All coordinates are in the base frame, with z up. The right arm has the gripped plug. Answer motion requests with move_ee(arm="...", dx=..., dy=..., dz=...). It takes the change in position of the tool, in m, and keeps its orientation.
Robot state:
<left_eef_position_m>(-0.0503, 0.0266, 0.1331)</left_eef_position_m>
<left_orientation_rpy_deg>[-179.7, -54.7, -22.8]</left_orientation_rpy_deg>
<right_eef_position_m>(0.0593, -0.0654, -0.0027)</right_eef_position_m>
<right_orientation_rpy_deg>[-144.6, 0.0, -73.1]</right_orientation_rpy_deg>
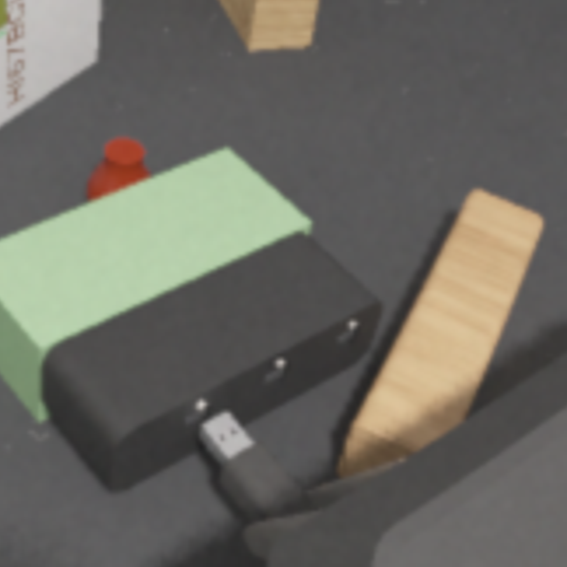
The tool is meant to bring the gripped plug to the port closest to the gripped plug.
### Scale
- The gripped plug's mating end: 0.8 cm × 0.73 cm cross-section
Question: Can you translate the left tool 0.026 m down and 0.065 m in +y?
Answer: move_ee(arm="left", dx=0.0000, dy=0.0650, dz=-0.0260)
